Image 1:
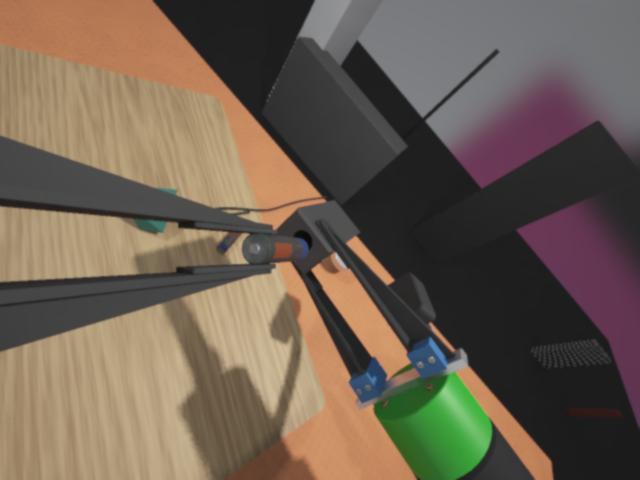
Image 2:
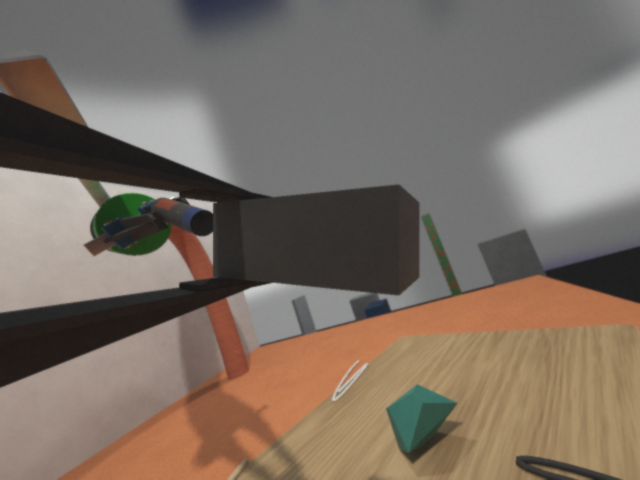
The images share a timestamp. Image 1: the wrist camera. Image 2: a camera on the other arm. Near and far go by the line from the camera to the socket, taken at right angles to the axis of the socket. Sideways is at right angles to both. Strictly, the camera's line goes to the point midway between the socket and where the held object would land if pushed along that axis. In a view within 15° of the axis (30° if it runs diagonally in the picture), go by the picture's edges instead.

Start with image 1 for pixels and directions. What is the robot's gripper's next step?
Tilt the gripped battery's back end 10 deg toward the bottom of the picture and 11 deg further from the camera, pivoting on its tip. Move the gripped battery 3.6 mm toward the top of the picture and 7.4 mm further from the camera. Then push it straight in.
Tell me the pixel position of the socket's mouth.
(302, 241)
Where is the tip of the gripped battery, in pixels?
(297, 249)
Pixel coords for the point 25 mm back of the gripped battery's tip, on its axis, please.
(280, 249)
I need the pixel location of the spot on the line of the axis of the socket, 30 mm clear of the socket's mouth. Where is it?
(280, 251)
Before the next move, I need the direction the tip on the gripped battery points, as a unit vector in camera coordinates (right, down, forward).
[0.29, 0.04, 0.96]
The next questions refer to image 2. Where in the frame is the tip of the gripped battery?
(204, 223)
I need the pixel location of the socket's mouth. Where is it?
(243, 235)
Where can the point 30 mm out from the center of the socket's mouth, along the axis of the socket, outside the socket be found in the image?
(203, 236)
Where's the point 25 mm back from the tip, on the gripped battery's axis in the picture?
(181, 215)
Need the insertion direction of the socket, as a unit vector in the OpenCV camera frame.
[0.88, 0.00, -0.48]
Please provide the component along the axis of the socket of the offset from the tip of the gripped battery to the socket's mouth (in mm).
22.8
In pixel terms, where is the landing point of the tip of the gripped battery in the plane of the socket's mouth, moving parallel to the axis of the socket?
(235, 222)
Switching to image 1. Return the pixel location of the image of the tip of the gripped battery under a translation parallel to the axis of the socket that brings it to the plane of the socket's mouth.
(312, 241)
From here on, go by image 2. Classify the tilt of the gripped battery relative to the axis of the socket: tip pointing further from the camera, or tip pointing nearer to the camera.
Nearer
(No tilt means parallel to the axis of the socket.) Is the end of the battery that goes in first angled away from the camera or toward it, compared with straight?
toward
